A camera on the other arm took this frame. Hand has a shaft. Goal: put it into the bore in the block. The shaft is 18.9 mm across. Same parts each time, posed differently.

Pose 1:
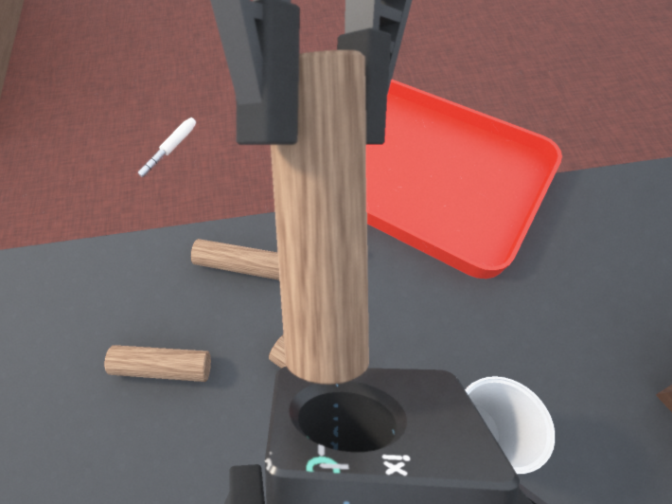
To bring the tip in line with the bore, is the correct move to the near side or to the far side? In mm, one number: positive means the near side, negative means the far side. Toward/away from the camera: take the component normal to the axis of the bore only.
3.5
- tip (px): (326, 362)
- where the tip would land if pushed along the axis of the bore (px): (326, 401)

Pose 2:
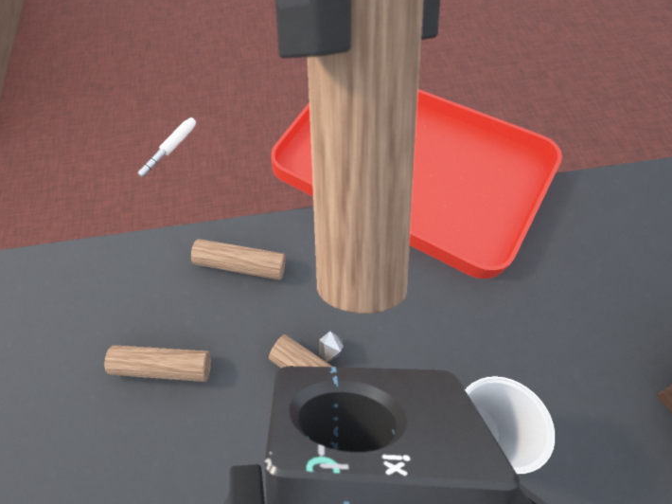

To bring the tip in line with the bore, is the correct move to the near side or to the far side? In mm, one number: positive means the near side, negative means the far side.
4.1
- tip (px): (361, 290)
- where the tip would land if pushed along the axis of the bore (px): (359, 402)

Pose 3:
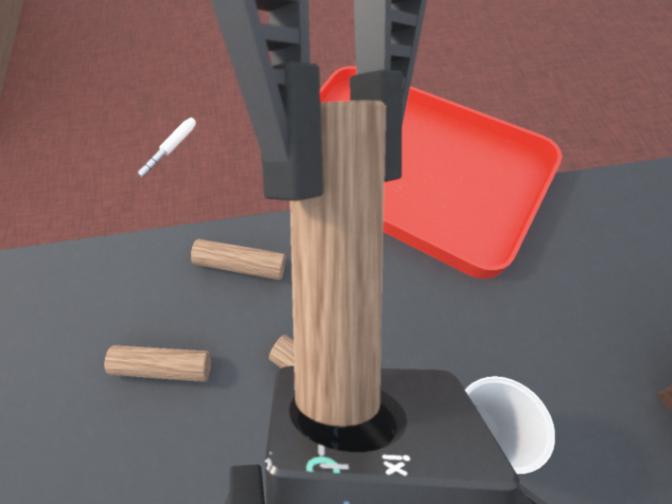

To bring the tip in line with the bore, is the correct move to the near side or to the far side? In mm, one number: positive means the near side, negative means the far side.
1.5
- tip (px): (336, 402)
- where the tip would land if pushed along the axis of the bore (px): (336, 407)

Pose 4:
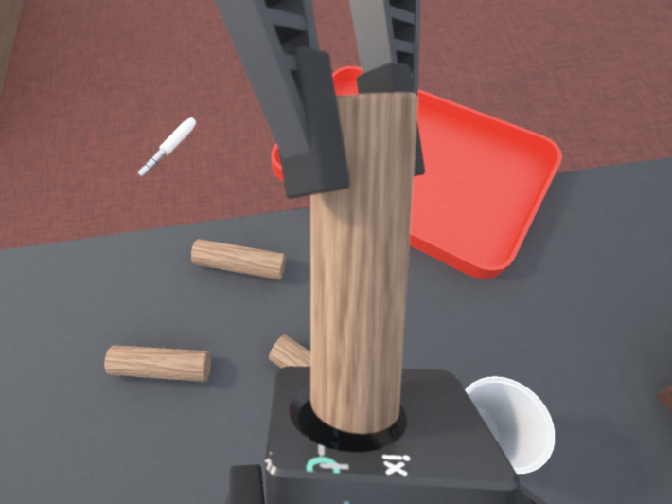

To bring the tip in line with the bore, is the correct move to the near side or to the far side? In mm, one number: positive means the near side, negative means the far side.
-1.1
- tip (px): (354, 406)
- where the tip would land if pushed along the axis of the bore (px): (353, 415)

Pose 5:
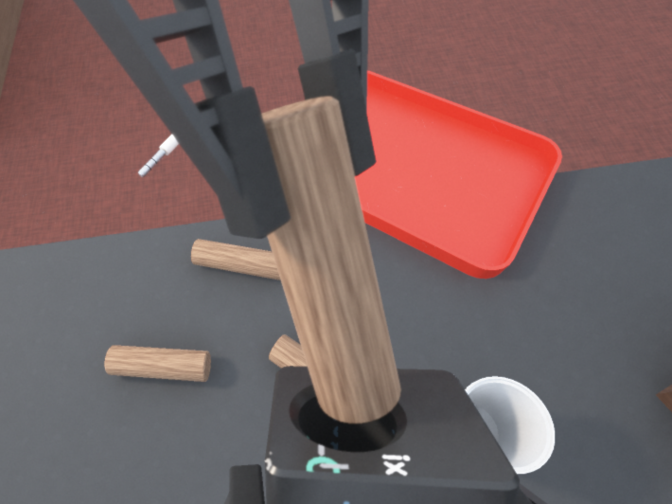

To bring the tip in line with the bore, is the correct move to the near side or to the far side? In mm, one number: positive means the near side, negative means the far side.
3.7
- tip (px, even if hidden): (358, 393)
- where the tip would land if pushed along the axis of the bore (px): (358, 403)
